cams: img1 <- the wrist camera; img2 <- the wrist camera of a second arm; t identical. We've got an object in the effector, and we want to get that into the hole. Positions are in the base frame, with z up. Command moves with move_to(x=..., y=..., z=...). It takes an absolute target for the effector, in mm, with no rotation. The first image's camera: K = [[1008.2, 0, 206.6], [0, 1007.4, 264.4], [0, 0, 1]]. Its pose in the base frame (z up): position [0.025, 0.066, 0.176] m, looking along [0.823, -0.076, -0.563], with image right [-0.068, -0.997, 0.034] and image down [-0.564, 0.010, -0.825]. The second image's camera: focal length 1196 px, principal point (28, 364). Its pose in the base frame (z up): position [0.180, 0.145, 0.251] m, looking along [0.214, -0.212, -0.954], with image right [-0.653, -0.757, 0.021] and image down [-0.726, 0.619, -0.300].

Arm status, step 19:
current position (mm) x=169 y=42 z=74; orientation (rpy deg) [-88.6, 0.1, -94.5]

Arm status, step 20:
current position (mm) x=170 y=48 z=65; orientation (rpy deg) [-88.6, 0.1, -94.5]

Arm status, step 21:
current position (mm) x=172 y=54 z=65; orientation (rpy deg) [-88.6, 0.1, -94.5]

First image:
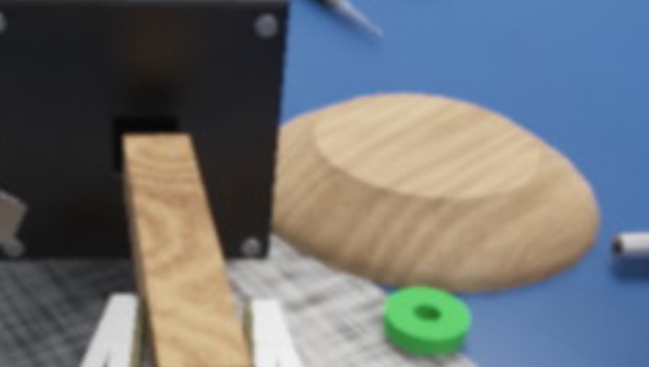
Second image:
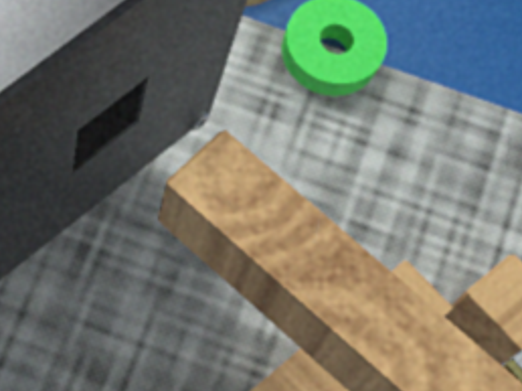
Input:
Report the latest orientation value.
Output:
[-88.6, 0.1, -94.5]

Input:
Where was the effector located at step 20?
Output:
x=170 y=48 z=65

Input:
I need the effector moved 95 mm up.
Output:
move_to(x=172, y=54, z=160)
